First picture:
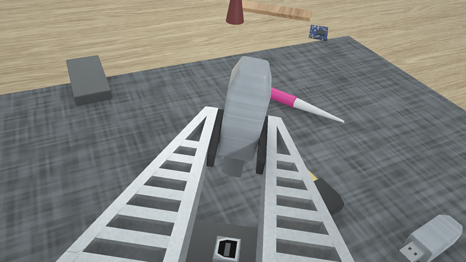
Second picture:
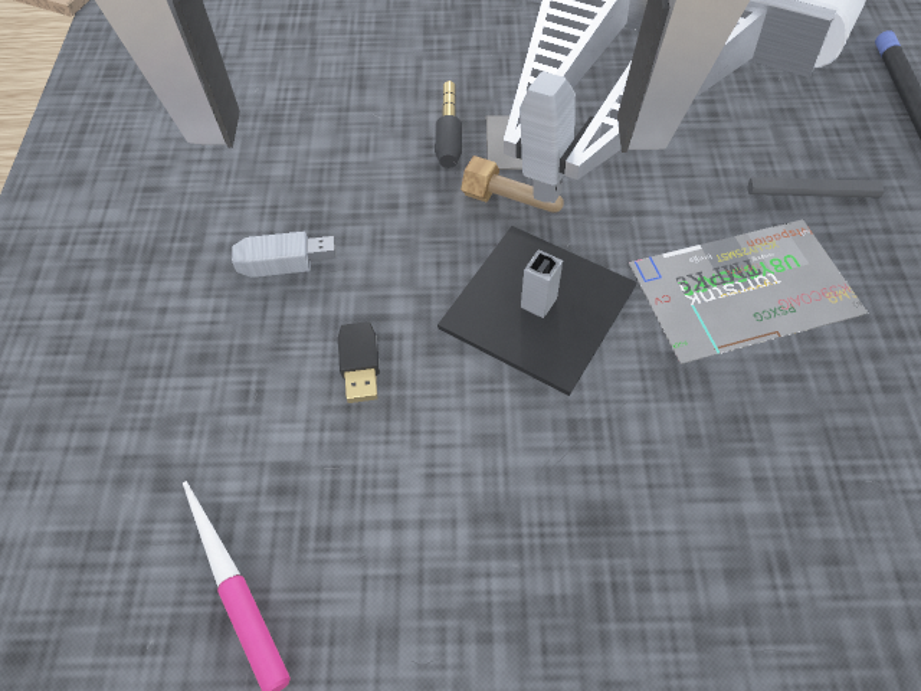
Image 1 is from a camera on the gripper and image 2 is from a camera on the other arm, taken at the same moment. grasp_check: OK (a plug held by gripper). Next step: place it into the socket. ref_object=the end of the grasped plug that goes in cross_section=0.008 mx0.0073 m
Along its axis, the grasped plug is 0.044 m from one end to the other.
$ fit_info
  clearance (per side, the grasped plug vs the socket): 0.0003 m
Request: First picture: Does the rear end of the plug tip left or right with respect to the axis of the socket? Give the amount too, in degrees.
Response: Right, 6°

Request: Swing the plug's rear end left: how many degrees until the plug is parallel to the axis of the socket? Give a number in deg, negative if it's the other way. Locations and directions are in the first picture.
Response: 6

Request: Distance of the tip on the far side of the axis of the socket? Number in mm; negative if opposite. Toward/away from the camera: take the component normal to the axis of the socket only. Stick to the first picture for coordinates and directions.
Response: 6

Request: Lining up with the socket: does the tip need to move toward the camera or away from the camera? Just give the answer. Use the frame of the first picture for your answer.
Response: Toward

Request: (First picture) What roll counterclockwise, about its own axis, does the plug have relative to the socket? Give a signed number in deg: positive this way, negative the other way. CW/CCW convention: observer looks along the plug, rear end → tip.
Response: 1
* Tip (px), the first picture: [231, 168]
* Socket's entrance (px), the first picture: [227, 248]
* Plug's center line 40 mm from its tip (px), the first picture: [251, 77]
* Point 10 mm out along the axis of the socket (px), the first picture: [228, 235]
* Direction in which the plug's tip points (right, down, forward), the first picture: [-0.16, 0.75, 0.64]
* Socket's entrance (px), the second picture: [543, 264]
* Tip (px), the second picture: [548, 194]
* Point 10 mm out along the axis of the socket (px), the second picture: [545, 248]
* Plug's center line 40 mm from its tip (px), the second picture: [547, 95]
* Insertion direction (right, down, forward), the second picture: [0.02, 0.52, 0.85]
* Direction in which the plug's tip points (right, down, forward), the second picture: [0.11, 0.57, 0.82]
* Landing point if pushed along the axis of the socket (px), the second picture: [538, 275]
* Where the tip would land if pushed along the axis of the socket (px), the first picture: [227, 237]

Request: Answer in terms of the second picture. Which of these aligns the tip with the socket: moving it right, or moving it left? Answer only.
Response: Right

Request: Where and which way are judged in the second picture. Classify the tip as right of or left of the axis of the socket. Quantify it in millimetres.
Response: Left, 1 mm
